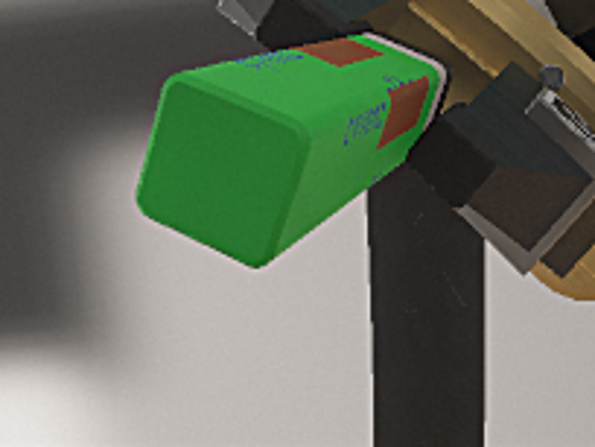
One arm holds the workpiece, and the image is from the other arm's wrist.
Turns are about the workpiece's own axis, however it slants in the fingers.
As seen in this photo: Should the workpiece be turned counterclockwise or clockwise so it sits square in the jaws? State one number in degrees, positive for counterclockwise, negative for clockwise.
-17

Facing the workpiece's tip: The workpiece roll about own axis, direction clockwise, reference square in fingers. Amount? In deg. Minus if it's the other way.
-17

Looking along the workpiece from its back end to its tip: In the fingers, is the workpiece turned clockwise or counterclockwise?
clockwise

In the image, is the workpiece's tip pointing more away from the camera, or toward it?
toward
